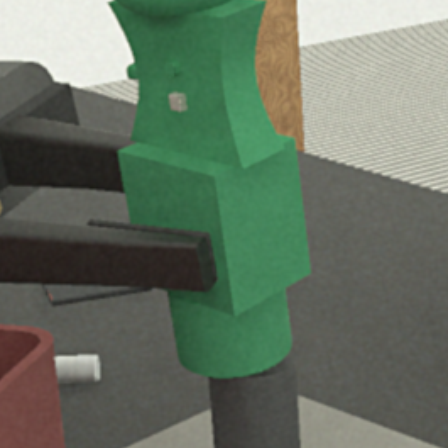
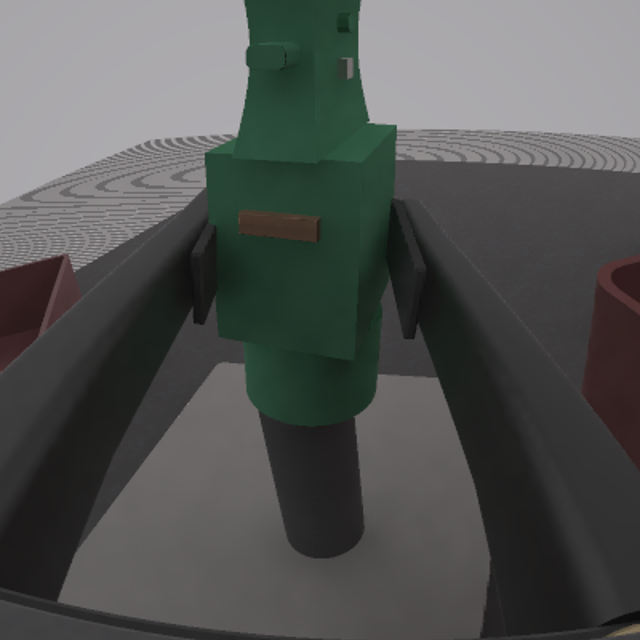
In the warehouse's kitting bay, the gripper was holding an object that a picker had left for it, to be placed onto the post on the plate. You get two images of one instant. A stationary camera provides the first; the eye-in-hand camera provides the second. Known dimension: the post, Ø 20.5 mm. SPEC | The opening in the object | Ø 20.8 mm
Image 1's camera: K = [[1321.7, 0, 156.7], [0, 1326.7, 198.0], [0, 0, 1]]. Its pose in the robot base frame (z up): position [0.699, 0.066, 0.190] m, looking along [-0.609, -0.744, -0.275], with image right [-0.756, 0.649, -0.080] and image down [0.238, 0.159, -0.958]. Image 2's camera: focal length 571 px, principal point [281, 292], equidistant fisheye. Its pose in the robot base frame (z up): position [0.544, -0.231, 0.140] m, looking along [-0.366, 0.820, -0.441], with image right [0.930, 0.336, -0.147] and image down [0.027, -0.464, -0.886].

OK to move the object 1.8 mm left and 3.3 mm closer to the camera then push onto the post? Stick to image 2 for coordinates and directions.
Not yet. That move goes the wrong way. Tilt the object's back end 7° left, pivoting on its bottom. Shift the object 1.8 mm left and 3.3 mm farther from the camera. Then guide it straight on.
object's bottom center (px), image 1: [234, 348]
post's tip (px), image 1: [251, 359]
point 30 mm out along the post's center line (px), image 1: [243, 235]
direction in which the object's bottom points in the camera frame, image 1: [0.15, 0.92, 0.37]
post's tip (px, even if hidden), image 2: [303, 389]
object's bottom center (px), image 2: [311, 385]
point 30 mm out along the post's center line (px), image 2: [282, 259]
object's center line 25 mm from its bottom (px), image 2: [311, 274]
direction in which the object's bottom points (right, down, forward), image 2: [0.02, 0.89, 0.45]
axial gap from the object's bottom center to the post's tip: 3.0 mm
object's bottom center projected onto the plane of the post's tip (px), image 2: [312, 396]
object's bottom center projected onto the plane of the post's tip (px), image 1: [235, 360]
